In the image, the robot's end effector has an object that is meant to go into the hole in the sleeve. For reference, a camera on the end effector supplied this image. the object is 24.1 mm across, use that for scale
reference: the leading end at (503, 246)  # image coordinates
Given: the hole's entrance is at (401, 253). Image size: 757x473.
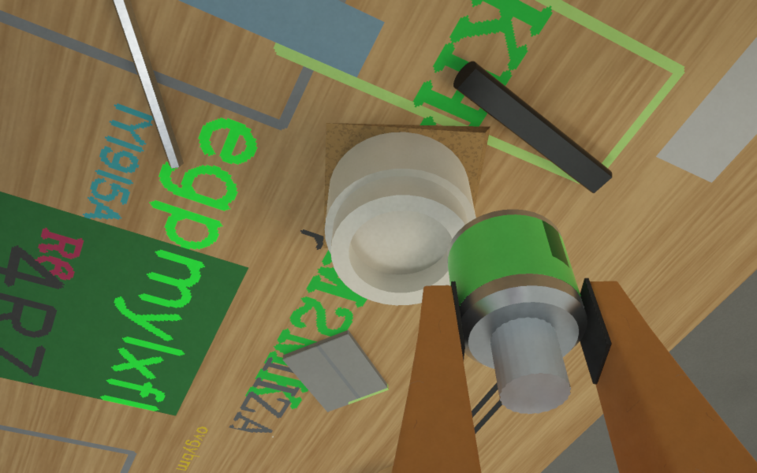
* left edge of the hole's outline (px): (349, 260)
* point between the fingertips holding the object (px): (515, 300)
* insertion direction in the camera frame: [0.00, -0.61, 0.79]
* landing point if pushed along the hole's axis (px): (494, 208)
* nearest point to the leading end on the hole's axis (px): (403, 293)
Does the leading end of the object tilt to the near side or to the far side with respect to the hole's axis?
near side
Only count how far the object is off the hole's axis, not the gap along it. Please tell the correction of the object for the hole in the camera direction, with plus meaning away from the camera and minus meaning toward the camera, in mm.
+9.5 mm
